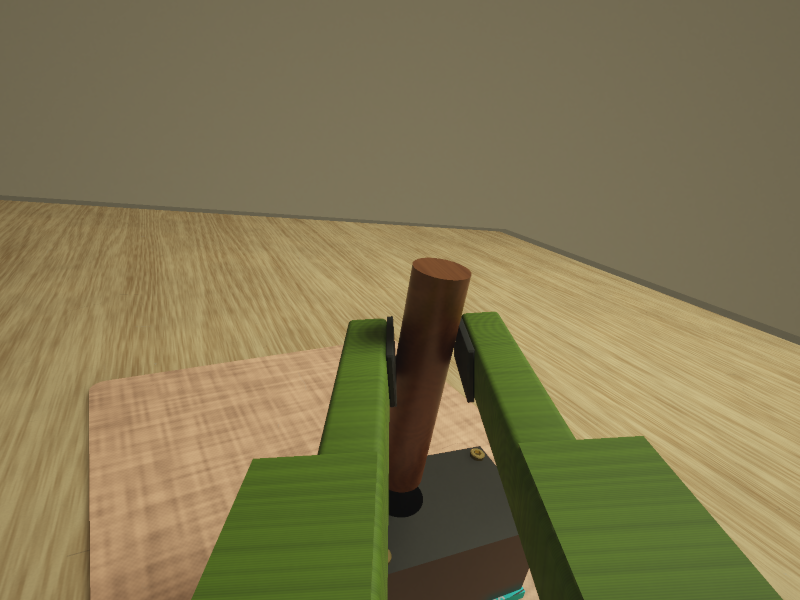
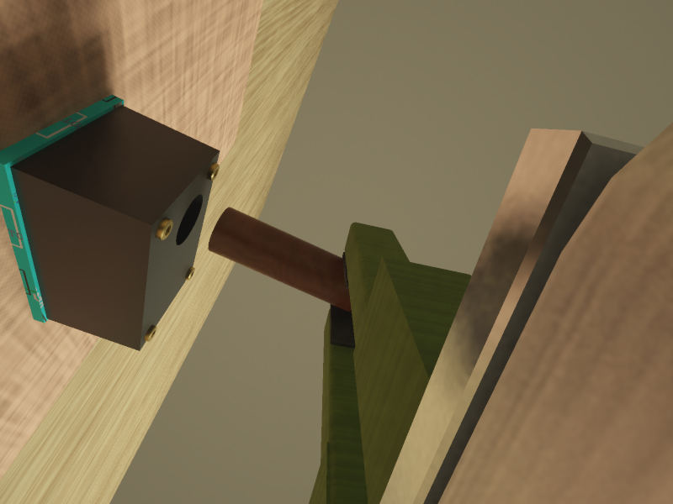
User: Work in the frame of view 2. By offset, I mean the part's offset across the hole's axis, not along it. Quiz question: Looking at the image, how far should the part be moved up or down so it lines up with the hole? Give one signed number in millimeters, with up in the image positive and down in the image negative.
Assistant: -1.2 mm

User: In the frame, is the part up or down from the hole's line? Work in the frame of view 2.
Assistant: It's up from the line in the frame.

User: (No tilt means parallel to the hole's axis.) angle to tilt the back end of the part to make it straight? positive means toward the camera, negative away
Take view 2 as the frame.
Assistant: -4°
